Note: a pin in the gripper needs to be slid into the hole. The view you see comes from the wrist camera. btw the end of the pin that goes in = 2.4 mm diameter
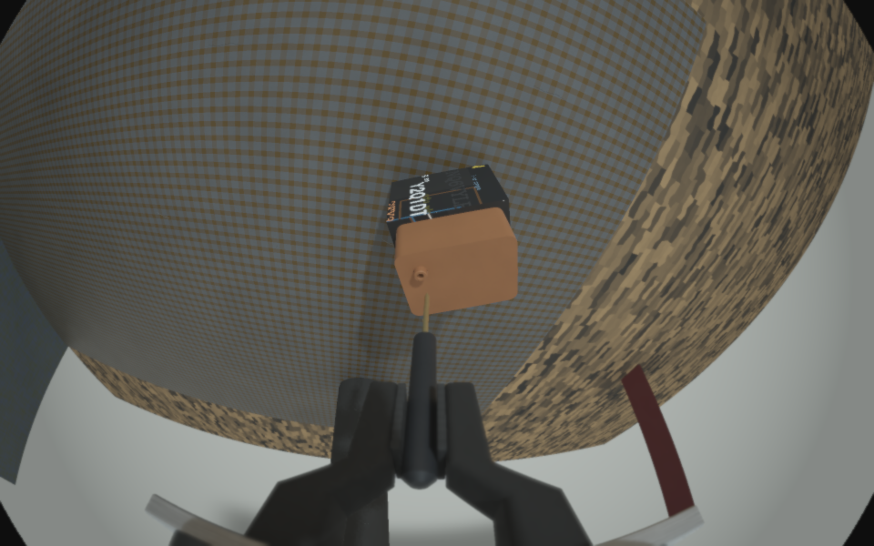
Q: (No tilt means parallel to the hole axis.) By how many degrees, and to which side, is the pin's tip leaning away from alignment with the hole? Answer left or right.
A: 3 degrees, right

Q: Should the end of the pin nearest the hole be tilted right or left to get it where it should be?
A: left

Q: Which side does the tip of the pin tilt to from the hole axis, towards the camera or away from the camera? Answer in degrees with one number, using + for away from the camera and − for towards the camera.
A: 16

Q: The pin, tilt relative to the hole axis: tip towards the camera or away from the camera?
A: Away

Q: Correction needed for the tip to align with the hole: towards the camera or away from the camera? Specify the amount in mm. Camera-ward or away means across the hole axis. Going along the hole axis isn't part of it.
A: Towards, 2.3 mm

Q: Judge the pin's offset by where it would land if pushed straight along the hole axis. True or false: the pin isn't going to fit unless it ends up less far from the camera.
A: True

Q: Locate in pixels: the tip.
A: [427, 292]

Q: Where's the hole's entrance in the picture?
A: [420, 276]

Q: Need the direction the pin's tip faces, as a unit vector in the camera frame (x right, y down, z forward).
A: [0.00, -0.42, 0.91]

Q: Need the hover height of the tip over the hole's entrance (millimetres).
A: 9.8 mm

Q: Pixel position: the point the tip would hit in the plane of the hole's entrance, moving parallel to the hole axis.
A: [426, 279]

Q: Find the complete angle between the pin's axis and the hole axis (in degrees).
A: 17 deg
